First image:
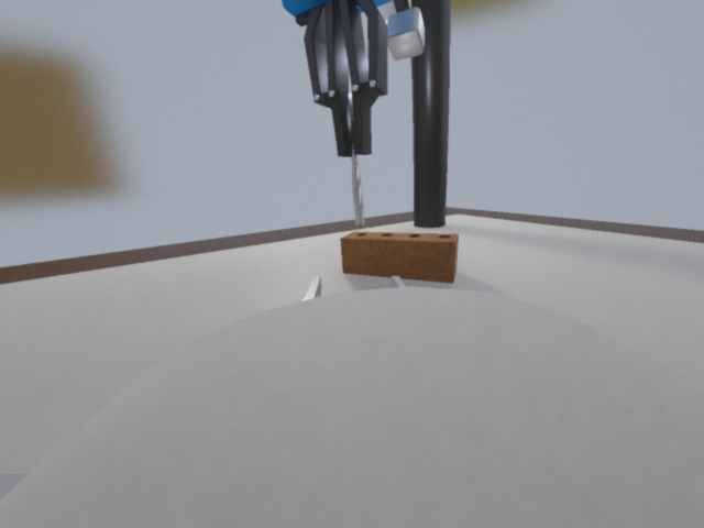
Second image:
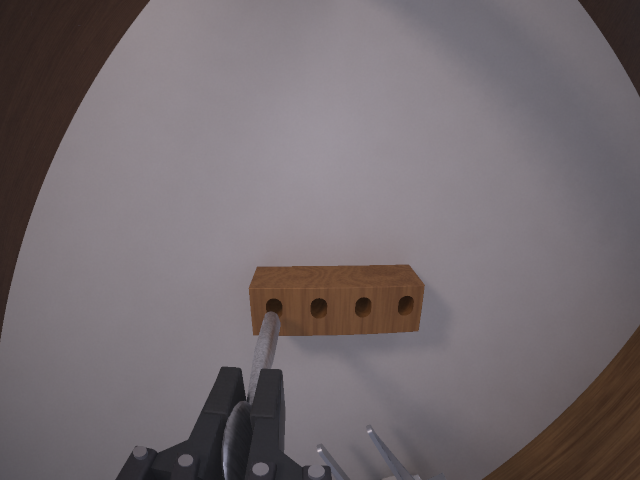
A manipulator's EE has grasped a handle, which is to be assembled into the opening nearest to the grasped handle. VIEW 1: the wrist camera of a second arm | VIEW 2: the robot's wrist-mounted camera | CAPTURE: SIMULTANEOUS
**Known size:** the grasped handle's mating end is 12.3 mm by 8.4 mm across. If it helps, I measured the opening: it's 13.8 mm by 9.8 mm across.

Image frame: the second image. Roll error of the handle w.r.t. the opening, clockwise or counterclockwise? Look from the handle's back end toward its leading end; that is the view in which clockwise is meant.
Counterclockwise

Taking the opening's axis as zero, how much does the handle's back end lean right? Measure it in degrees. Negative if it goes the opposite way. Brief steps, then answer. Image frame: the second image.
Leading end at x=273, y=317
50 mm back along its center line: x=260, y=370
If it were straight, that would be at x=263, y=371
The difference has a component of 3.5 px left
At about 2.22 px/mm, that's 3.5 / 2.22 = 1.6 mm
Its back end leans asin(1.6 / 50) = 2° that way, so its leading end points right
=> -2

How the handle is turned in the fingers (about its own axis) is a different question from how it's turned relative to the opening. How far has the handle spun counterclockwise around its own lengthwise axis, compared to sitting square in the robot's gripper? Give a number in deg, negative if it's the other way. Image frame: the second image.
12

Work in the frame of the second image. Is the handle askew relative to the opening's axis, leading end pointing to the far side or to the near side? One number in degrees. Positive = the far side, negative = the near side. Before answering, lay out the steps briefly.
If it were straight, the handle would be seen about 30° from end-on
It's seen about 30° from end-on
Its back end leans 30 - 30 = 0°
=> 0

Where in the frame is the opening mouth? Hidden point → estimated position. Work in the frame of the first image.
x=361, y=234

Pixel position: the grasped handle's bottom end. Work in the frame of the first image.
x=360, y=227

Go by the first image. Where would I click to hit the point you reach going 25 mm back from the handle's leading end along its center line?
x=358, y=201

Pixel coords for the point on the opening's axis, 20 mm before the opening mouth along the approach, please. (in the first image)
x=360, y=214

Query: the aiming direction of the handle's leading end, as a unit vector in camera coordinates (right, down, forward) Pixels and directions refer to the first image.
[0.09, 0.95, 0.30]

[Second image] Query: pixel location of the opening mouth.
x=274, y=308

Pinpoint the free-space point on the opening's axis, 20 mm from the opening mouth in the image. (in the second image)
x=271, y=325

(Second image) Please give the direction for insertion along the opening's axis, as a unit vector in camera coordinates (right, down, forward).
[-0.03, -0.29, 0.96]

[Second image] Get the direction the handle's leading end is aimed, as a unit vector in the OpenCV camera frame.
[0.00, -0.29, 0.96]

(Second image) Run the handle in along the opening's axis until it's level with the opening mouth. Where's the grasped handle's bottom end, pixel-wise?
x=274, y=311

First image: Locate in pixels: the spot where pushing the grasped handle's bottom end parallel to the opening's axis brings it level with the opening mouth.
x=360, y=234

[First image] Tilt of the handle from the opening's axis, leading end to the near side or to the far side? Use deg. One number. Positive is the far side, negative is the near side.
-1
